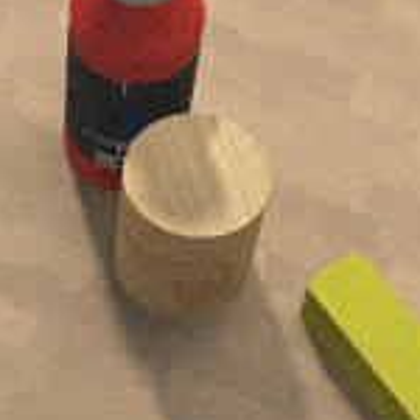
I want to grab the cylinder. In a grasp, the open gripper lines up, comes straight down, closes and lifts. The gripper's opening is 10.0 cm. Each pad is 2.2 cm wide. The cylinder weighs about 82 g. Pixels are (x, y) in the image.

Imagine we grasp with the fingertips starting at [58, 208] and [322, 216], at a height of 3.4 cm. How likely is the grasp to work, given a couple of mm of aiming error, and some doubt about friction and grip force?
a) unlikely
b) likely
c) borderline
b
